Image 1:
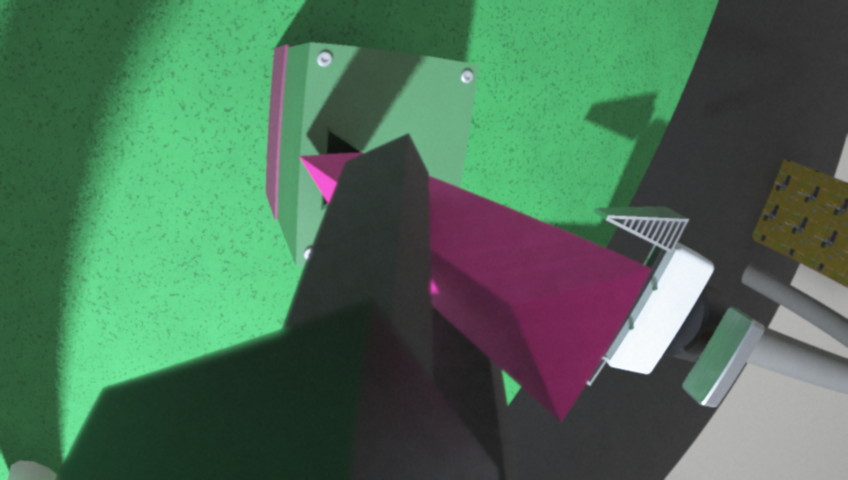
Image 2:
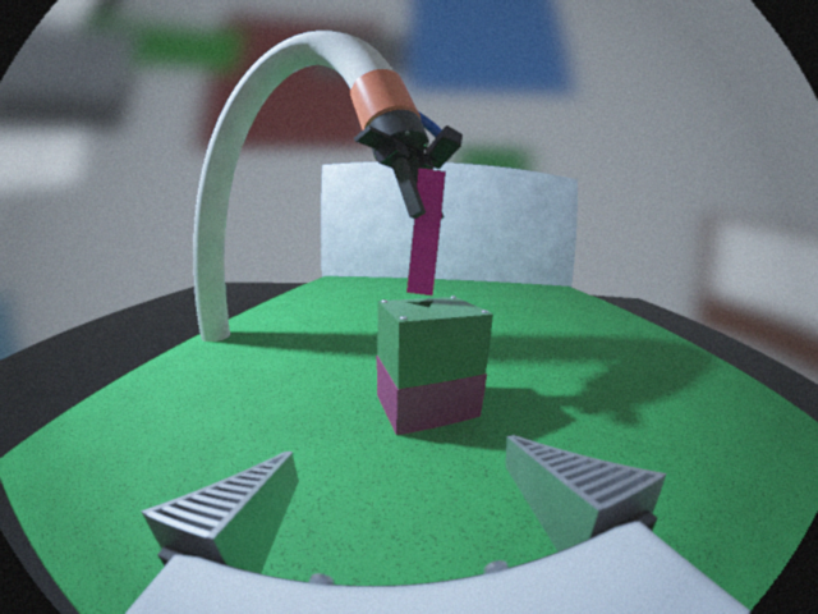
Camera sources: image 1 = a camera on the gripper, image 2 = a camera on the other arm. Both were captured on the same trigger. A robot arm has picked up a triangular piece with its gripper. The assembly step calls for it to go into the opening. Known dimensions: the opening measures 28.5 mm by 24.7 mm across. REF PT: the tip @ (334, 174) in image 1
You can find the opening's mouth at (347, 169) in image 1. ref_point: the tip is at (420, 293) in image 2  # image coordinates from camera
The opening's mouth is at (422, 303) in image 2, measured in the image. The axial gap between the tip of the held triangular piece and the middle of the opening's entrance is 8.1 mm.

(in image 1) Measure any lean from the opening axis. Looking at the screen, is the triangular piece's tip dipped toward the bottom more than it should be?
Yes

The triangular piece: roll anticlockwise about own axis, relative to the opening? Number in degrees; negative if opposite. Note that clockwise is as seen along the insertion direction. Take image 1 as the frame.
33.9

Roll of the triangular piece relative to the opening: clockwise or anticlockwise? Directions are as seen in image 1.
anticlockwise

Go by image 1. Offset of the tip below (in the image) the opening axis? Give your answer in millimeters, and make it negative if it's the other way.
-1.3

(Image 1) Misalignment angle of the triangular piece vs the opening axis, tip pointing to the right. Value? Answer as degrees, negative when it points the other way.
-1.0
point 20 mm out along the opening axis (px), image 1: (364, 183)
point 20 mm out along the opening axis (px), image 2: (423, 282)
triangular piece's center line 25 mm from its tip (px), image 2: (422, 267)
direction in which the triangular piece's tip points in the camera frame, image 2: [-0.10, 0.97, 0.22]
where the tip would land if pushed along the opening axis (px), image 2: (419, 301)
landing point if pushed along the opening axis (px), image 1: (328, 168)

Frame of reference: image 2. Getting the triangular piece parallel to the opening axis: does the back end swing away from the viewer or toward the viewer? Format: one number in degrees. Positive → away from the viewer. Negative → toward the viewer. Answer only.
-1.4
